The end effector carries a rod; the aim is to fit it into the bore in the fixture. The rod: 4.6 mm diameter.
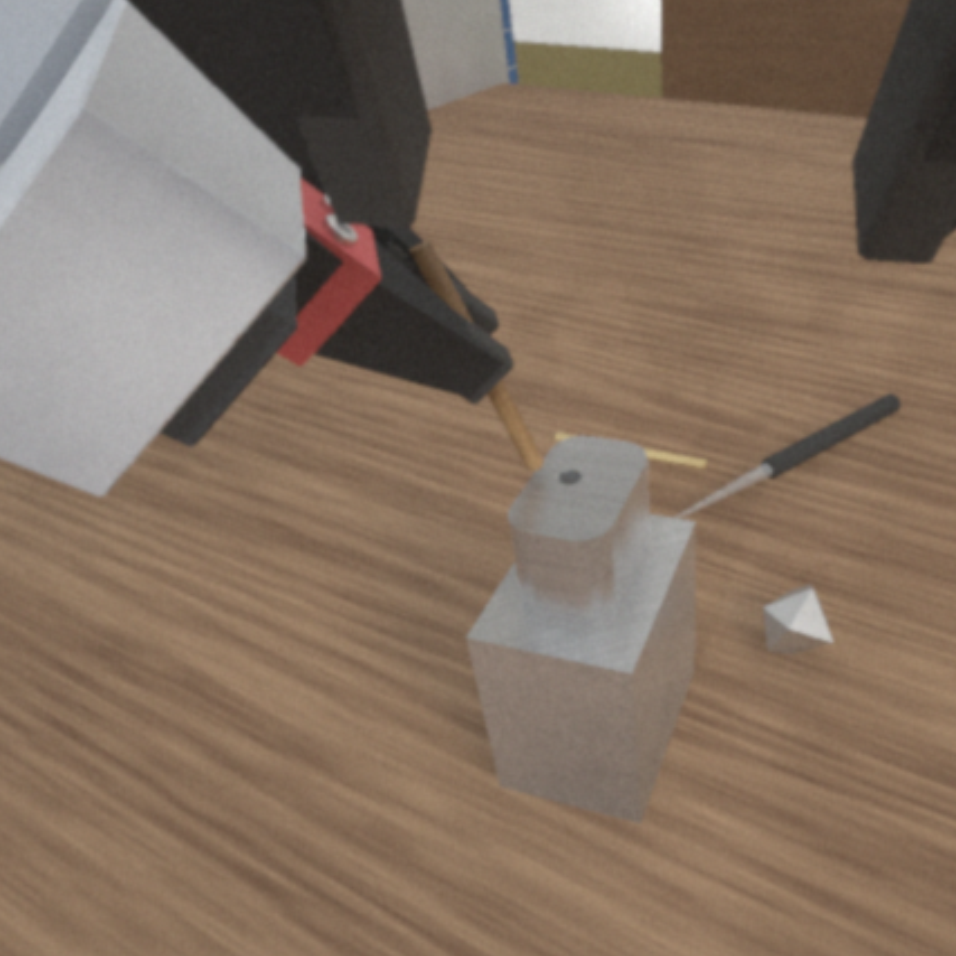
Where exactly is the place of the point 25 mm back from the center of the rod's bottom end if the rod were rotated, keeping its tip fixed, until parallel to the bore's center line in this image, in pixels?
(525, 376)

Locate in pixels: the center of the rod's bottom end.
(538, 469)

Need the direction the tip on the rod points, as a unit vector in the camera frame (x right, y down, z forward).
[0.36, 0.79, 0.50]

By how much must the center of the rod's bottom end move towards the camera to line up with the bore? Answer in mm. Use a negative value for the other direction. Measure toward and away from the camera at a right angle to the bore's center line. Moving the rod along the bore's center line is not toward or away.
2.8

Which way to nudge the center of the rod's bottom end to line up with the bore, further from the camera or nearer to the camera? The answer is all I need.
Nearer

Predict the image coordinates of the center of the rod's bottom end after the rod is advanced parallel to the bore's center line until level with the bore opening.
(538, 473)

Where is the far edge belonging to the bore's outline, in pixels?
(568, 469)

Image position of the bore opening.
(569, 476)

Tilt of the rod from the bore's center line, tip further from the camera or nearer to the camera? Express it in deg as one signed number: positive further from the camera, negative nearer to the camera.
-8

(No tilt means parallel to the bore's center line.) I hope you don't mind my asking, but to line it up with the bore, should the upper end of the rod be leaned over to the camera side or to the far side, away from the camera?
Camera side

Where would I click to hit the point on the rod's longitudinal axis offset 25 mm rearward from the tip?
(490, 378)

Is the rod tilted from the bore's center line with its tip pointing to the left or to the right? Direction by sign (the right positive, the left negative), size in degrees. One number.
19

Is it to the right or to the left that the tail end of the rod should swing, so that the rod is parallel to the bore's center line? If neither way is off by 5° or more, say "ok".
Right
